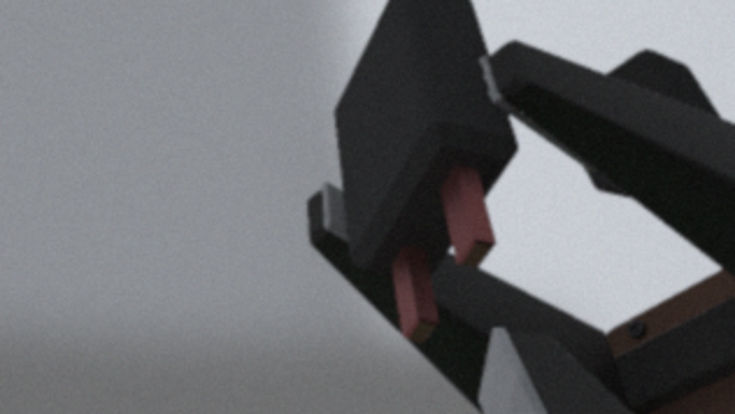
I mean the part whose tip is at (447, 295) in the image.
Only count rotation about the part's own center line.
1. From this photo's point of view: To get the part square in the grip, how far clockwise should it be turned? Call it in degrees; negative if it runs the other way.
22
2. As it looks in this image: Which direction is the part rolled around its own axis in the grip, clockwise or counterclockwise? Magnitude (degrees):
counterclockwise, 22 degrees
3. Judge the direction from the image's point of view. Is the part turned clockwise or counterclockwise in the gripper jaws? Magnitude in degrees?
counterclockwise, 22 degrees
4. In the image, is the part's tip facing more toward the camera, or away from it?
toward
